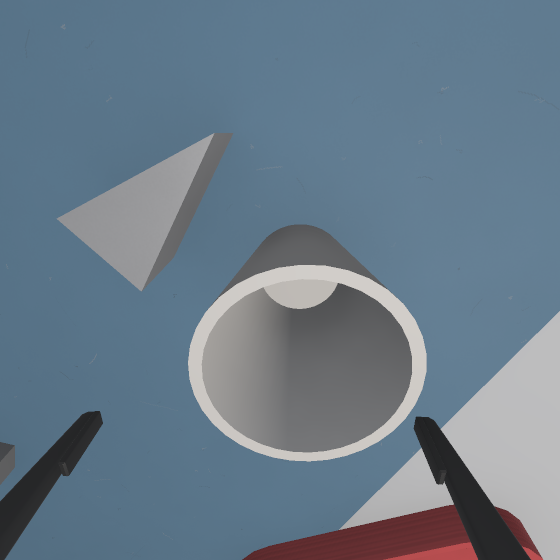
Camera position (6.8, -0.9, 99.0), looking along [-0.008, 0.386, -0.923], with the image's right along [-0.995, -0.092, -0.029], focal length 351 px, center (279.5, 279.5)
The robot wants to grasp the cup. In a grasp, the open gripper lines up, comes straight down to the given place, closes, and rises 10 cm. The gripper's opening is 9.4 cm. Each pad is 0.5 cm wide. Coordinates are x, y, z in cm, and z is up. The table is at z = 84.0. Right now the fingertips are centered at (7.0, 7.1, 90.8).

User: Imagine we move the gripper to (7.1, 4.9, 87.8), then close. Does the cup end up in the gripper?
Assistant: Yes.
